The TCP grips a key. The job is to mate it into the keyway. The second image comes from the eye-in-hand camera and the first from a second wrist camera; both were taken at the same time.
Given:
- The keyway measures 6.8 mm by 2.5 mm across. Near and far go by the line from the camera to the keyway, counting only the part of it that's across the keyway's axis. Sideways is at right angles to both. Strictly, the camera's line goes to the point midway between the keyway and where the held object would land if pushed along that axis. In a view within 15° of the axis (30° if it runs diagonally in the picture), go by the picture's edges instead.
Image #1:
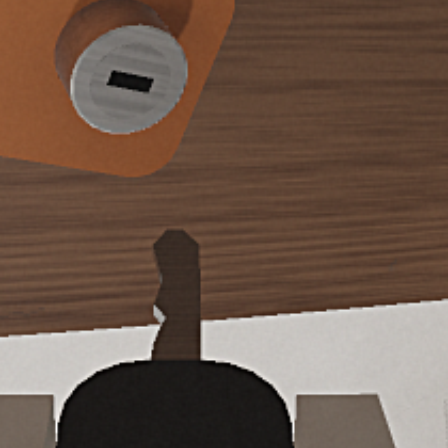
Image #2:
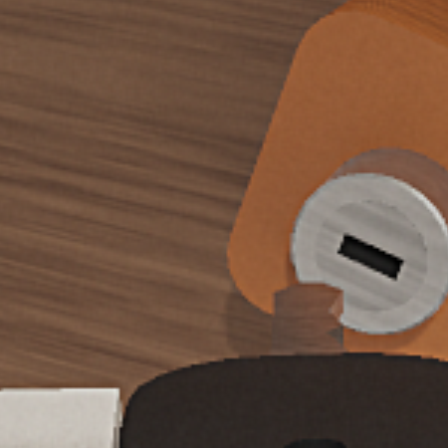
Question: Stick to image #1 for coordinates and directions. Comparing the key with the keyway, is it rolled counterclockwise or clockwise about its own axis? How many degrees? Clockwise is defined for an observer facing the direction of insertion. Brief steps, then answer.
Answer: Across its tip, its midline runs from (167, 234) to (182, 234)
Matched to the keyway, that would run from (168, 232) to (181, 236)
So it's rolled about 23° counterclockwise
Answer: Counterclockwise, 23°
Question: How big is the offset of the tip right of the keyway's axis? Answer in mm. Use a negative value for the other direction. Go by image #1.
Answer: -5.2
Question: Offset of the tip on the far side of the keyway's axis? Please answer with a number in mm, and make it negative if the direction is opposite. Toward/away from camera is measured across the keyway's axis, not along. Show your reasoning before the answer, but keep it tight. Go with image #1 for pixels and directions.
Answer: Image #1: tip at (174, 234), keyway at (130, 81)
Image #2: tip at (310, 292), keyway at (370, 256)
Let g be the gap along the axis, d the offset away from image #1's camera, and s the offset to the right in image #1
s ≈ -5.2 mm
In image #1 it looks 19.7 mm out along the axis: 0.54 g + 0.84 d + 0.02 s = 19.7
In image #2 it looks 5.8 mm out along the axis: 0.42 g - 0.42 d + 0.81 s = 5.8
Solving: g = 28.9 mm, d = 5.0 mm
Answer: 5.0
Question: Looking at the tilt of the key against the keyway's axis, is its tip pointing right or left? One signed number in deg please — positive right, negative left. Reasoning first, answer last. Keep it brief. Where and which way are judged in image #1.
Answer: Tip at (174, 234)
30 mm back along its center line: (174, 414)
If it were straight, that would be at (259, 387)
The difference has a component of 87.0 px left
At about 9.04 px/mm, that's 87.0 / 9.04 = 9.6 mm
Its rear end leans asin(9.6 / 30) = 19° that way, so its tip points right
Answer: 19
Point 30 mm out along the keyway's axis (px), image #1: (197, 192)
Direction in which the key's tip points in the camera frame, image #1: [0.00, -0.65, 0.76]
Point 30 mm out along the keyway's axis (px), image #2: (279, 366)
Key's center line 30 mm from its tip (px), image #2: (313, 402)
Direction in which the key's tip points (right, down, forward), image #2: [0.05, -0.26, 0.97]
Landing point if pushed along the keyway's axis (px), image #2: (394, 196)
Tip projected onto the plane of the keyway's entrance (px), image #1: (114, 124)
